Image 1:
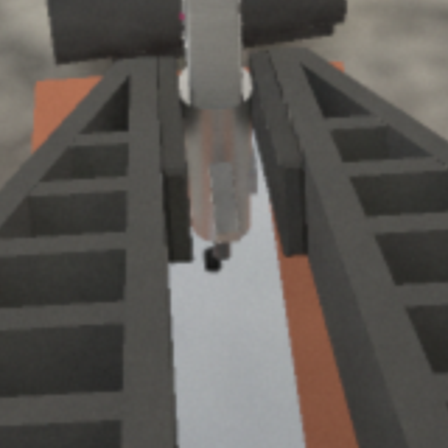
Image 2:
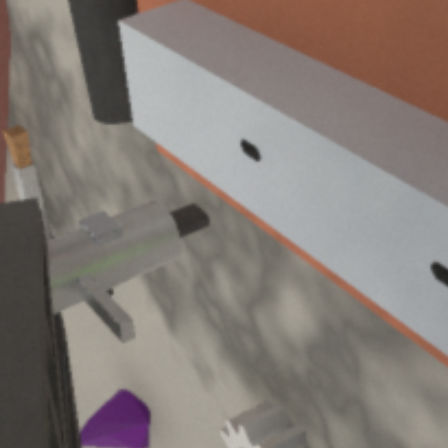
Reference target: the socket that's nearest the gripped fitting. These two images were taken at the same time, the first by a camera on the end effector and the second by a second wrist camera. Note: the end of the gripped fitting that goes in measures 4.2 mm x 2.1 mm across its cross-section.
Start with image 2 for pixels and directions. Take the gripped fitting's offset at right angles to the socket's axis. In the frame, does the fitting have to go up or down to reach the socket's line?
It has to go up in the frame.

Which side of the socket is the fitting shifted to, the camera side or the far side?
The camera side, 9 mm.

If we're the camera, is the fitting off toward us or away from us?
toward us

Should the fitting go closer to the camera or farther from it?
Farther
